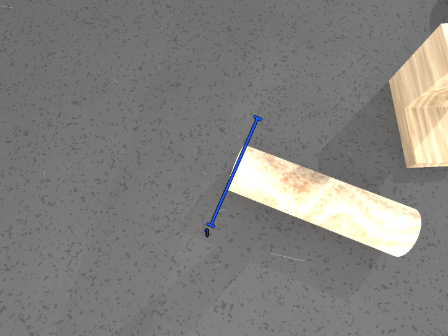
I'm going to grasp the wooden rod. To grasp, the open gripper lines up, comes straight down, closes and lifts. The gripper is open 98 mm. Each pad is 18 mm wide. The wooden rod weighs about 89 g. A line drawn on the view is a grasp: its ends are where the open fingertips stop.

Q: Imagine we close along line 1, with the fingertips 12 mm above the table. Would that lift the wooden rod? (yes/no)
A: yes
